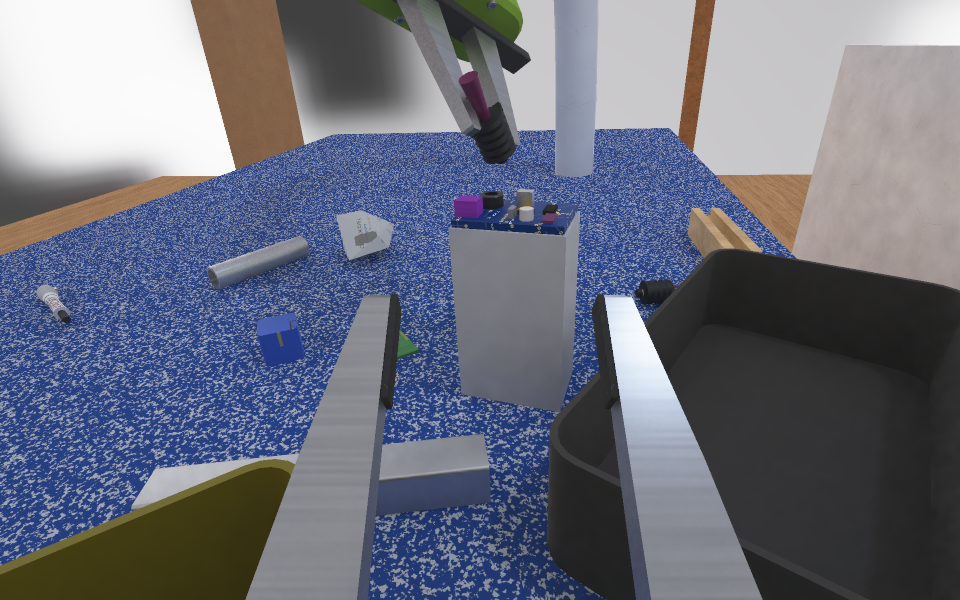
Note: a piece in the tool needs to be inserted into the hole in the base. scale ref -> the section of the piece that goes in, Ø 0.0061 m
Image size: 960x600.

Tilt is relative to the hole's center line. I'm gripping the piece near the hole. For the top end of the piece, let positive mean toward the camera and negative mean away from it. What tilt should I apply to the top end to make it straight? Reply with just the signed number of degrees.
-24
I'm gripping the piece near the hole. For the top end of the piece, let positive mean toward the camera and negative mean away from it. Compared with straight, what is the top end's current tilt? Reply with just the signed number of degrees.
24
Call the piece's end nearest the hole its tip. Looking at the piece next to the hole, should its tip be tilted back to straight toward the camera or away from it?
Its tip should be tilted back toward the camera.
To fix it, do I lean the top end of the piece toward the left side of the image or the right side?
Right side
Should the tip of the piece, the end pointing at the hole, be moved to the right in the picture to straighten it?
No
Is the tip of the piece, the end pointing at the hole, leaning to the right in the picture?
Yes
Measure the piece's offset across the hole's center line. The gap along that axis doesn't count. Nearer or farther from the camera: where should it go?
nearer
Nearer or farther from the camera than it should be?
farther
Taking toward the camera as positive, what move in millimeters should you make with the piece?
8 mm
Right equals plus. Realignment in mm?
-6 mm
